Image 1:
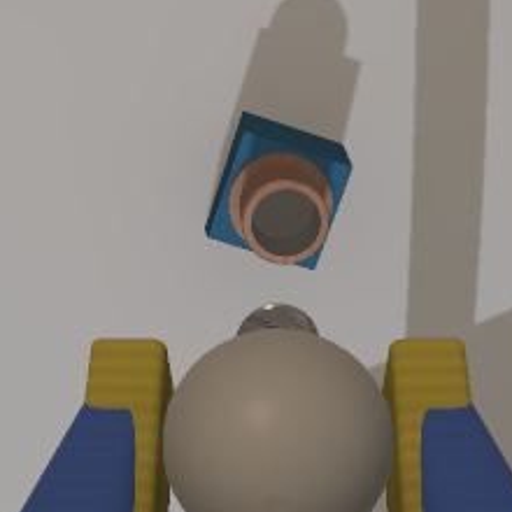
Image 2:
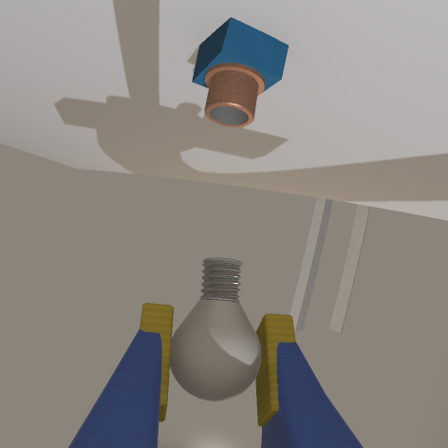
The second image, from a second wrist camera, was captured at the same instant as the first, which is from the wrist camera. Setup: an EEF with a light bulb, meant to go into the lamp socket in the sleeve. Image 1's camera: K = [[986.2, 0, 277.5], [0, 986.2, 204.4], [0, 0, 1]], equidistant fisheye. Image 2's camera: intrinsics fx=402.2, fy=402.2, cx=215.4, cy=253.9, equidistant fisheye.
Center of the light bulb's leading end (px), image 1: (278, 340)
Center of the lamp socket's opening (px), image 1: (286, 223)
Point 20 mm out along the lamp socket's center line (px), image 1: (295, 256)
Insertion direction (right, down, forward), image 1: [-0.07, -0.26, 0.96]
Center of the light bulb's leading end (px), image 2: (222, 261)
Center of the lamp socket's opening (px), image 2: (229, 116)
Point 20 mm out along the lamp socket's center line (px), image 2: (219, 171)
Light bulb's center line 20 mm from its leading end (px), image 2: (217, 329)
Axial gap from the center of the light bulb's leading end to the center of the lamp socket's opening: 0.048 m
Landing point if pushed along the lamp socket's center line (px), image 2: (245, 115)
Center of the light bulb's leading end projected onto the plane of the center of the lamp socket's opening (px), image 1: (259, 239)

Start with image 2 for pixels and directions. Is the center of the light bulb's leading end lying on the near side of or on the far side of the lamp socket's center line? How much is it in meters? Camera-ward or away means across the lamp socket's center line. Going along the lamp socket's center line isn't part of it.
Near side, 0.003 m

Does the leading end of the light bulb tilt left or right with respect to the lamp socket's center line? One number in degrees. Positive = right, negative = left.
-4

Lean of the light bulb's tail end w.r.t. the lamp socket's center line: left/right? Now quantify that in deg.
Right, 4°

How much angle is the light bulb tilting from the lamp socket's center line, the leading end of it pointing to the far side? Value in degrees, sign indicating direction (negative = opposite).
2

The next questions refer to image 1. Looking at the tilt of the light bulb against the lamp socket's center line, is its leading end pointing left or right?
Right

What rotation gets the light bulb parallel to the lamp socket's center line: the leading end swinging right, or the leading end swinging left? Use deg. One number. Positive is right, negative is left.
-5
